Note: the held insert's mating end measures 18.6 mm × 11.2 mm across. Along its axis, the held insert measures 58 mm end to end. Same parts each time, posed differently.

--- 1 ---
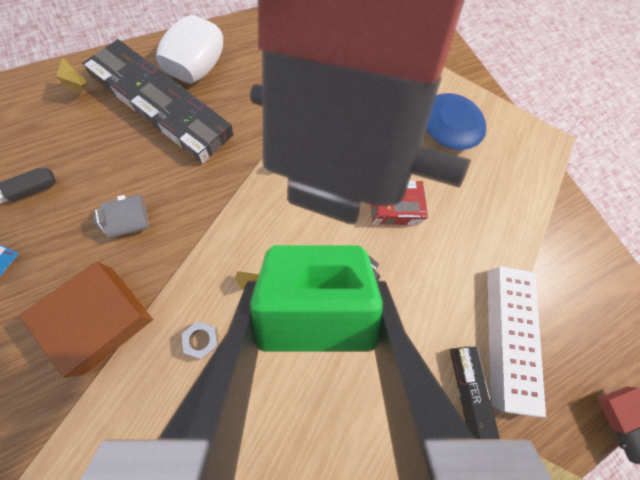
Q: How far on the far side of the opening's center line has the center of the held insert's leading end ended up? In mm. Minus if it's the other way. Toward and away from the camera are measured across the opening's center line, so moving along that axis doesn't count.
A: -0.2
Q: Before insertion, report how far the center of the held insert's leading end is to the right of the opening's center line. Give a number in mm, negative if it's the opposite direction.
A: -0.3
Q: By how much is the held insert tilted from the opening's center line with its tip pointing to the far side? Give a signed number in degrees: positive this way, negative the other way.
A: 11.1

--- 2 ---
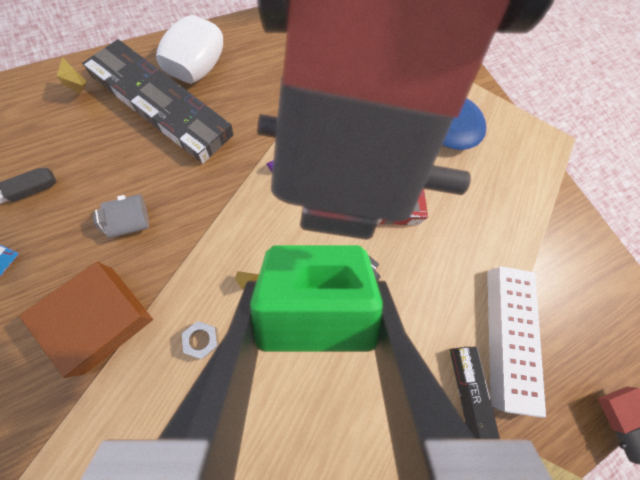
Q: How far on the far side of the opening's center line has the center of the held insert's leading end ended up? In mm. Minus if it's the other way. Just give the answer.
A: 0.2
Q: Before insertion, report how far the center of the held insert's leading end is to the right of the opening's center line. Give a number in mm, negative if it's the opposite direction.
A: 1.8
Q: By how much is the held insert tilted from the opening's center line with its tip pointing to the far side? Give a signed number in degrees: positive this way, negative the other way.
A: 11.3

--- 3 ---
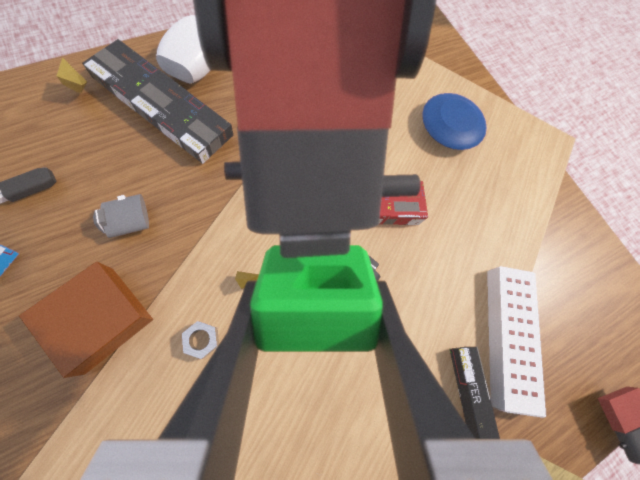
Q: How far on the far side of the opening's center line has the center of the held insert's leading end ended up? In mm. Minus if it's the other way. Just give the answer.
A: 2.2
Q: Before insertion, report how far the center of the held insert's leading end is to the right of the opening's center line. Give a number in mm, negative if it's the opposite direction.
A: -4.0
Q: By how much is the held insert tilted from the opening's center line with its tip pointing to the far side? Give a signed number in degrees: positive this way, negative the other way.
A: 0.0

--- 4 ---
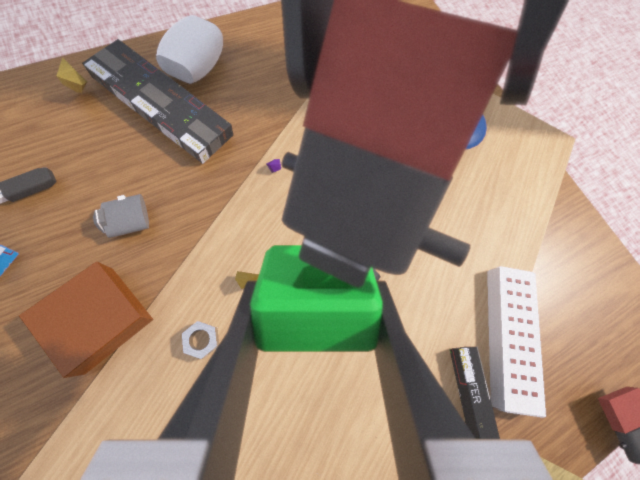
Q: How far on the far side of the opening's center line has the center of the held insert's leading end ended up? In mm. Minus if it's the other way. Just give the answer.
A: -2.0
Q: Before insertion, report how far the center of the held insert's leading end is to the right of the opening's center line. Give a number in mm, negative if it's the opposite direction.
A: 1.9

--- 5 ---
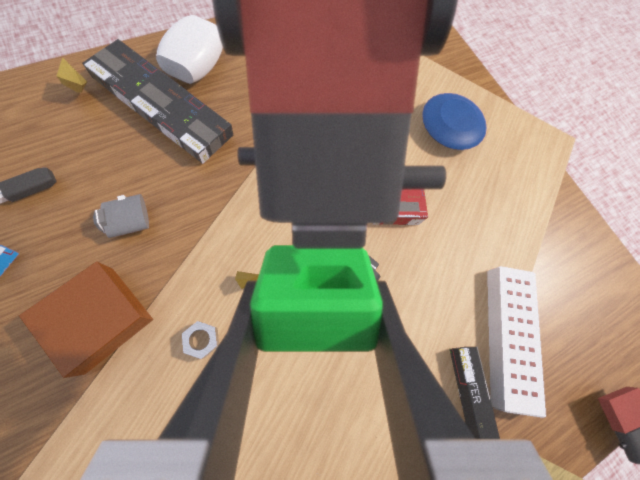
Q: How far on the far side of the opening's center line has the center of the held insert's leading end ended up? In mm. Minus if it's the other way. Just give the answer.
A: 0.0
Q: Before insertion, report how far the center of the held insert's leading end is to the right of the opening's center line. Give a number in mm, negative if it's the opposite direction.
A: 0.0
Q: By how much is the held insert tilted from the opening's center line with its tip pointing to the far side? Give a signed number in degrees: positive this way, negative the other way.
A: 0.0

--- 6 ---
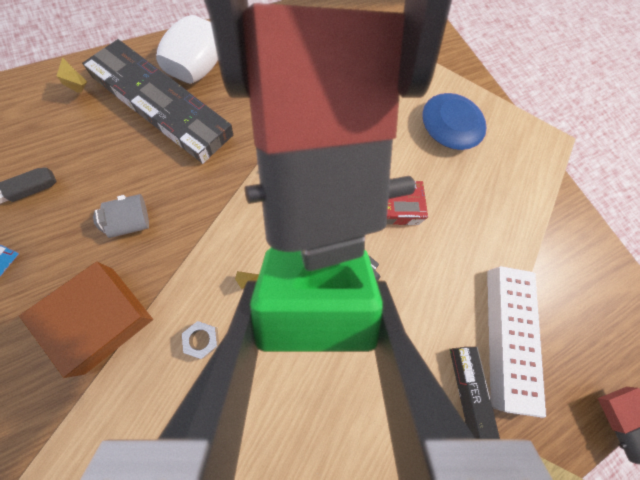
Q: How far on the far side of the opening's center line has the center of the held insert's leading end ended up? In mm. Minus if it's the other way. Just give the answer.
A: 4.5
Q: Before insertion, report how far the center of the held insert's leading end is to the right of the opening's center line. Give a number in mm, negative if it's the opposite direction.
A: 0.1
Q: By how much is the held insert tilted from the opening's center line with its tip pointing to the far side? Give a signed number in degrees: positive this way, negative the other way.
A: -0.4

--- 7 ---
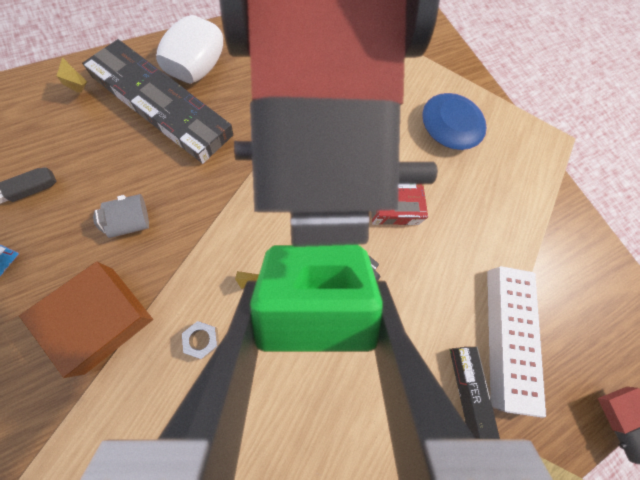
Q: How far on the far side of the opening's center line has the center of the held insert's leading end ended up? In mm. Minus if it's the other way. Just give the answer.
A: -5.5
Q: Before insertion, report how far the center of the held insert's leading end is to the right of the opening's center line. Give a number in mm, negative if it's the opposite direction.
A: -0.3
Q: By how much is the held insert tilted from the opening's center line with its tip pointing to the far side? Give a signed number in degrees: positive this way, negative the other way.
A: -18.5

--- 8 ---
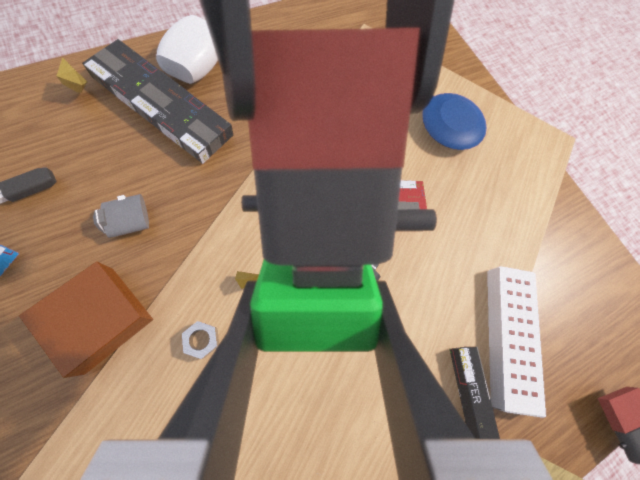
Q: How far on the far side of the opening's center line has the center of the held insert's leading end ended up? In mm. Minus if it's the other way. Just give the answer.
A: 0.0
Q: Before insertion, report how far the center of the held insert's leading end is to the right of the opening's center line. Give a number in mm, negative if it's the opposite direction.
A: -0.1
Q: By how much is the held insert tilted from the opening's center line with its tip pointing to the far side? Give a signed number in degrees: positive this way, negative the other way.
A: 0.0
